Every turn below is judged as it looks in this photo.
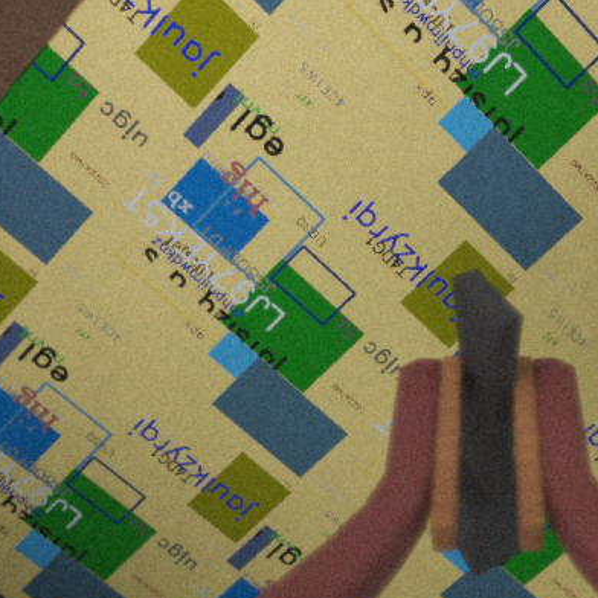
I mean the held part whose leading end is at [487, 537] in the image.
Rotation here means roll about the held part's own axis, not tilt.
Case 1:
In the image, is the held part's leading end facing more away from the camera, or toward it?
Away
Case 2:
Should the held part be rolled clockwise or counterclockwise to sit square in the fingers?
Clockwise
